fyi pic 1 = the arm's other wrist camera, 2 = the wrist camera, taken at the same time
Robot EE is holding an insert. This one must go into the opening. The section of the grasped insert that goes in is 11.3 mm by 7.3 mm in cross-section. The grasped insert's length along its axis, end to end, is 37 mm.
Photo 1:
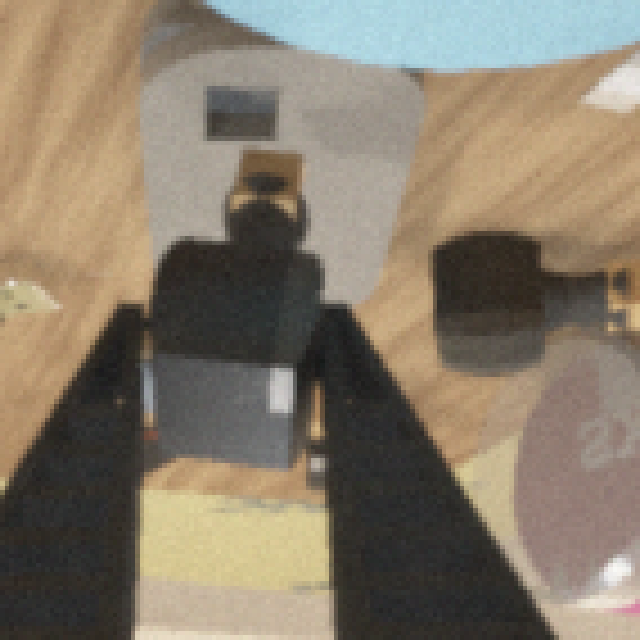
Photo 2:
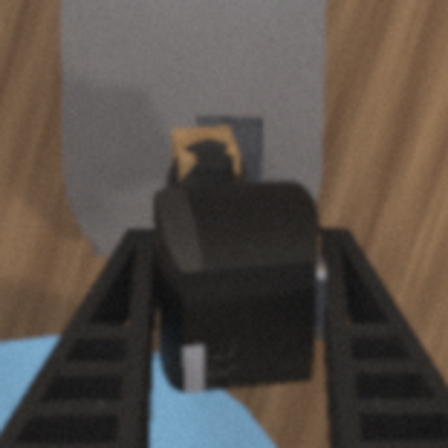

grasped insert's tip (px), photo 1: [273, 186]
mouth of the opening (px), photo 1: [242, 114]
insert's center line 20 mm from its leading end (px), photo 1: [247, 302]
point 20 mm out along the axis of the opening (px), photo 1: [242, 268]
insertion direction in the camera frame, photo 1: [-0.01, -0.95, 0.30]
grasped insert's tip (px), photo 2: [200, 165]
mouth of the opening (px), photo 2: [229, 164]
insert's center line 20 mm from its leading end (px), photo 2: [224, 247]
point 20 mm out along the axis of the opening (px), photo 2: [229, 179]
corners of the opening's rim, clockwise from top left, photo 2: [196, 115], [262, 116], [261, 213], [195, 212]
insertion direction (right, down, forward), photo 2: [-0.05, -0.21, 0.98]
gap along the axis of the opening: 9.0 mm
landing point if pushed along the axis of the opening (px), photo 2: [201, 159]
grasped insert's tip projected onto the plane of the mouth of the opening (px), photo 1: [272, 118]
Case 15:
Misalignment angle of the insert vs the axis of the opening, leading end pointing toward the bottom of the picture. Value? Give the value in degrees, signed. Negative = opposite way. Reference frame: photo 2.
-23
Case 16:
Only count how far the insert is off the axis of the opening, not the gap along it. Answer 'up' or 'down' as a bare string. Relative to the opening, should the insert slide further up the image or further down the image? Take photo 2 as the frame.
down
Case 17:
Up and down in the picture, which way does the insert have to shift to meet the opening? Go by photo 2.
Down
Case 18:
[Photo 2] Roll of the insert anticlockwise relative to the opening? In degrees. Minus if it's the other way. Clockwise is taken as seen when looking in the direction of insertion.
2
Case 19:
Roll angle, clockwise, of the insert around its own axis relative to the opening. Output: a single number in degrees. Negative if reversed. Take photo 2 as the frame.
-2
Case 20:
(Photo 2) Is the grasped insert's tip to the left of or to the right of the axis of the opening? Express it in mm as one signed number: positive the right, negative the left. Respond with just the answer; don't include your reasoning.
-3.7
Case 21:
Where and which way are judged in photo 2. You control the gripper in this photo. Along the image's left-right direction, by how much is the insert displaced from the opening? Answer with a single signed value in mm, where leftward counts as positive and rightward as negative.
+3.7 mm
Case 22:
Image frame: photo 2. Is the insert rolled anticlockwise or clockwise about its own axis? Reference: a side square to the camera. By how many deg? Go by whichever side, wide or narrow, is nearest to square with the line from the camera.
14 degrees clockwise
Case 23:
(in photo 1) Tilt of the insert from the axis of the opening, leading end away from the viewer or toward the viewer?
away
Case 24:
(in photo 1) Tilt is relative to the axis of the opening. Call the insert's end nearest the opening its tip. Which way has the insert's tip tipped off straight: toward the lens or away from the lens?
Away from the lens, by 24°.
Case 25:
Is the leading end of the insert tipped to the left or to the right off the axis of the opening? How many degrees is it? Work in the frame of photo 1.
9 degrees right
